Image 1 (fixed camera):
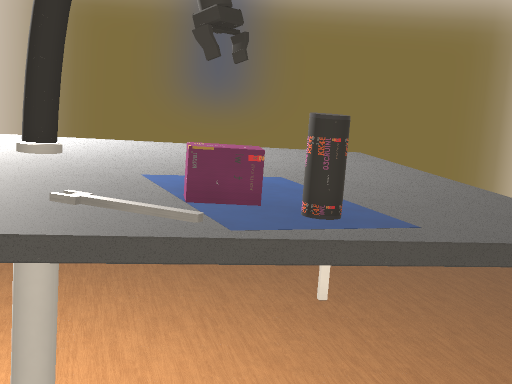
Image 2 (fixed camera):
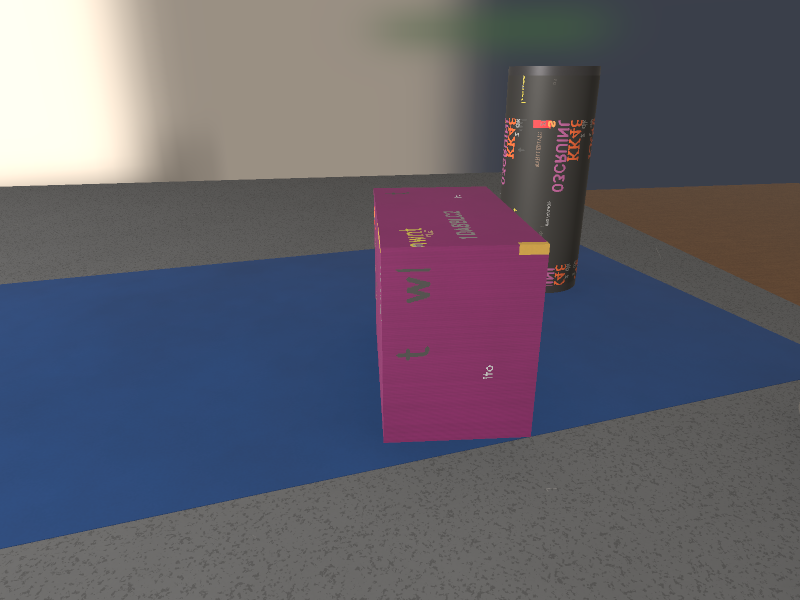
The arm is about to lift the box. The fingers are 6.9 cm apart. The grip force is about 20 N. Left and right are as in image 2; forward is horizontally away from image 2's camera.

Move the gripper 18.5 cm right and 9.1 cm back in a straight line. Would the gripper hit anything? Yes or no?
No
